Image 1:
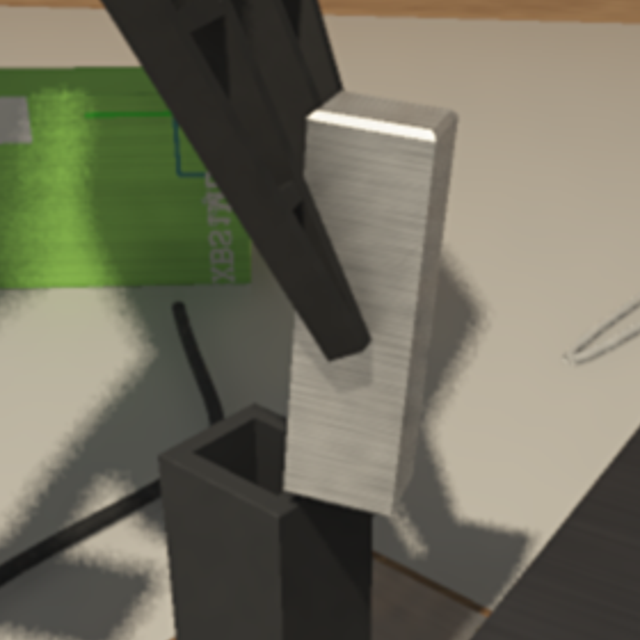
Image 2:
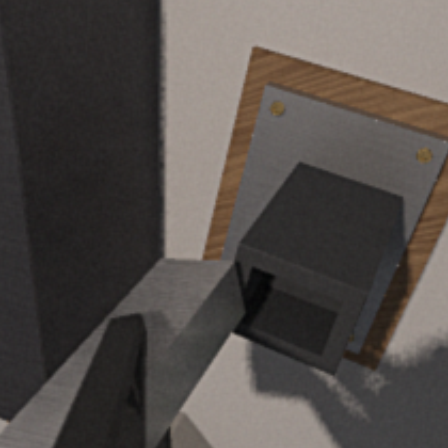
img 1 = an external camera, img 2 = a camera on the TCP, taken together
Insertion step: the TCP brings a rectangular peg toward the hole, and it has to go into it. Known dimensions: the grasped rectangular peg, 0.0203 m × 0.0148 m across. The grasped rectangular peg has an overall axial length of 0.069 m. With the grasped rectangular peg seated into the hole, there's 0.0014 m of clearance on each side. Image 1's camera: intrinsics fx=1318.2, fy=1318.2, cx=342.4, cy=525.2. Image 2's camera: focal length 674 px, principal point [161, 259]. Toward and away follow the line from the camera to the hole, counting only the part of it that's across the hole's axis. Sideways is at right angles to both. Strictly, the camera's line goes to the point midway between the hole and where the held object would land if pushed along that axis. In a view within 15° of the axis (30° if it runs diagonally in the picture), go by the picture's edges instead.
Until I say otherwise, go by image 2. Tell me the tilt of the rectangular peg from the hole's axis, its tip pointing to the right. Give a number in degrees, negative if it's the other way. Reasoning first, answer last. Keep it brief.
Tip at [204, 282]
20 mm back along its center line: [168, 328]
If it were straight, that would be at [172, 325]
The difference has a component of 2.1 px to the left
At about 4.34 px/mm, that's 2.1 / 4.34 = 0.5 mm
Its tail end leans asin(0.5 / 20) = 1° that way, so its tip points to the right
Final answer: 1
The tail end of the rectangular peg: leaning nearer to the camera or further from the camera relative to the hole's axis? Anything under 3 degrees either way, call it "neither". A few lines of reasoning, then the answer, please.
Tip at [204, 282]
20 mm back along its center line: [168, 328]
If it were straight, that would be at [172, 325]
The difference has a component of 5.2 px further from the camera
At about 3.22 px/mm, that's 5.2 / 3.22 = 1.6 mm
Its tail end leans asin(1.6 / 20) = 5° that way, so its tip points nearer to the camera
Final answer: further
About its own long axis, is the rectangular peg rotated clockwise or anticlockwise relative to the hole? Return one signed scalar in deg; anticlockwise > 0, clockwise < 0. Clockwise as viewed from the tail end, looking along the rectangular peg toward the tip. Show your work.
Across its tip, its midline runs from [173, 280] to [237, 285]
Matched to the hole, that would run from [172, 269] to [237, 297]
So it's rolled about 23° anticlockwise
Final answer: 23
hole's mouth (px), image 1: [265, 455]
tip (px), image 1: [348, 487]
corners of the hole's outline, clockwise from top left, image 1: [191, 452], [254, 417], [340, 457], [277, 496]
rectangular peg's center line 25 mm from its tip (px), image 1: [360, 366]
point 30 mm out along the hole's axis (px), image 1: [260, 314]
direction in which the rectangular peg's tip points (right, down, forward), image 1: [-0.08, 0.83, 0.55]
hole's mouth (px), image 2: [286, 311]
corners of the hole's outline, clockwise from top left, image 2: [251, 266], [343, 301], [321, 356], [235, 320]
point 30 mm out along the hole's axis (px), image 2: [248, 386]
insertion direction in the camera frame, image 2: [0.42, -0.46, 0.78]
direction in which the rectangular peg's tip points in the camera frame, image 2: [0.47, -0.51, 0.73]
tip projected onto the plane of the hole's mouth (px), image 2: [207, 279]
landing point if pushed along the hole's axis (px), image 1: [348, 496]
